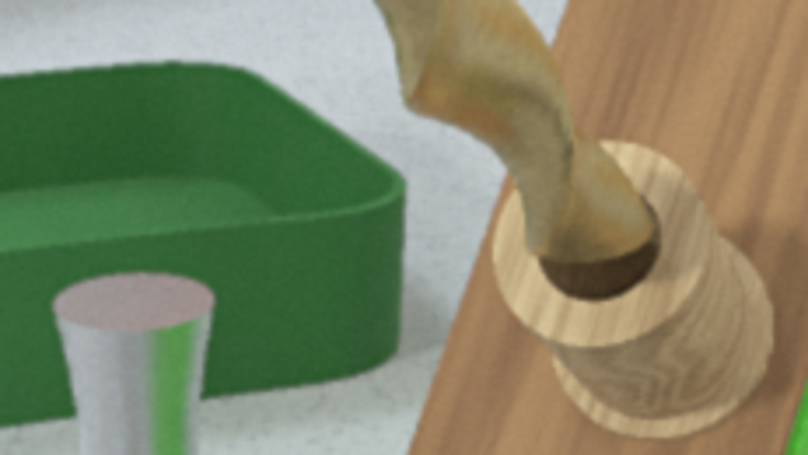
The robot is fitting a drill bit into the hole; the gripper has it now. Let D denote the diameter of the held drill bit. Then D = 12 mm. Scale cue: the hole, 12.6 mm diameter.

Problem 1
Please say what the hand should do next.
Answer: It's lined up and straight, so slide it straight in.
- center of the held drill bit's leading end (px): (592, 236)
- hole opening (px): (598, 241)
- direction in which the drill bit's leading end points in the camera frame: [0.40, 0.17, 0.90]
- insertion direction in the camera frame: [0.40, 0.16, 0.90]
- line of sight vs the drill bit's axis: 27°
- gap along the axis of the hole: 1.9 mm
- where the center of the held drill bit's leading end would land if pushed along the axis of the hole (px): (597, 243)
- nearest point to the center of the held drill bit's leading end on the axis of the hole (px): (593, 234)
